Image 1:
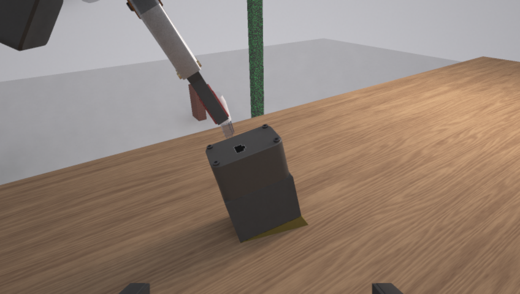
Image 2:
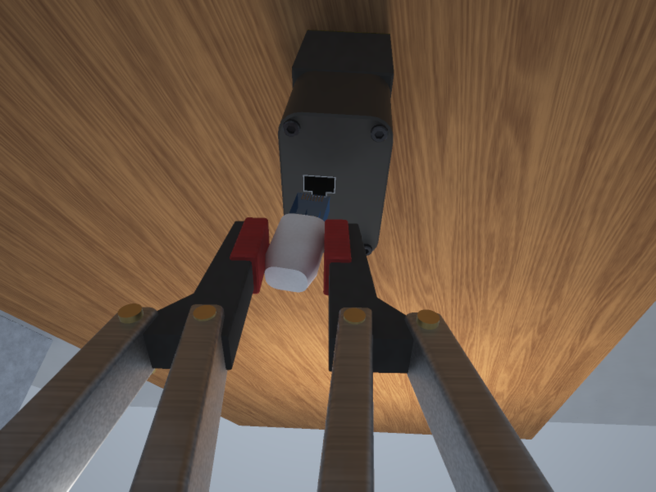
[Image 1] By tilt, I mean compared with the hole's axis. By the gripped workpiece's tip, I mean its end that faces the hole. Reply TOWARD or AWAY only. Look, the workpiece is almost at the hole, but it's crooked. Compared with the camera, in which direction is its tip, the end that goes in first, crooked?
AWAY

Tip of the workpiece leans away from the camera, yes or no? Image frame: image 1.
Yes

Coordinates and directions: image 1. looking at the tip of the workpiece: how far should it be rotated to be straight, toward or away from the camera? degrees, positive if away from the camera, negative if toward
-6°

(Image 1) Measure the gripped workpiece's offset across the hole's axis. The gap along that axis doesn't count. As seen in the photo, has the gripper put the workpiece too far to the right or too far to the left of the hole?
It has put it too far to the left.

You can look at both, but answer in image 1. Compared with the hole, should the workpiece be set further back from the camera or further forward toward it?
Further back
